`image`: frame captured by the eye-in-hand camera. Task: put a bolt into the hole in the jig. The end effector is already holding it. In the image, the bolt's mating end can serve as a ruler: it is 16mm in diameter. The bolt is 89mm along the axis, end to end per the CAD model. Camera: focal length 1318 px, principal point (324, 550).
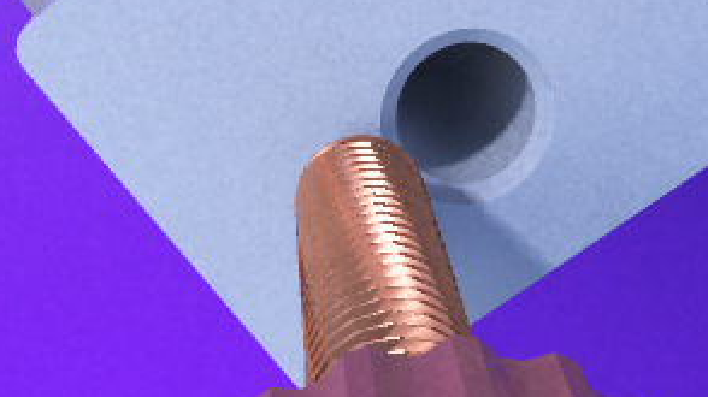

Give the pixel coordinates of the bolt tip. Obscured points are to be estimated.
(359, 198)
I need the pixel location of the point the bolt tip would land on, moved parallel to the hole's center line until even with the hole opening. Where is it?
(357, 179)
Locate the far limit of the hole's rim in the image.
(481, 186)
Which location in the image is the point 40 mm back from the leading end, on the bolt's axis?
(386, 345)
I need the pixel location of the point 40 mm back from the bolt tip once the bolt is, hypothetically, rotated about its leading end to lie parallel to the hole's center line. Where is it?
(376, 344)
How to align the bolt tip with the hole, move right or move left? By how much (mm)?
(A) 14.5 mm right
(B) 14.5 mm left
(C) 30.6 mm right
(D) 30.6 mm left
A
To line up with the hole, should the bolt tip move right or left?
Right
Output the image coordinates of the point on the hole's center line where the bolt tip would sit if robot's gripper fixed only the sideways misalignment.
(473, 136)
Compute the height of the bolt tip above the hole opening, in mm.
6.7 mm
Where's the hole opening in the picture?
(467, 119)
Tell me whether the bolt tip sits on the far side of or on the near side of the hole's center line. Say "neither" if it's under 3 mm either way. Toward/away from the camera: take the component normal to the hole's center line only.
Far side
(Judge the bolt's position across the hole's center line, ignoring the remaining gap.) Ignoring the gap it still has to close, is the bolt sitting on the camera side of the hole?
No
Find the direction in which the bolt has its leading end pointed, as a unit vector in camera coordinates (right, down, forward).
[-0.04, -0.56, 0.82]
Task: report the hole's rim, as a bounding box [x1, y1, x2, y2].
[396, 46, 537, 189]
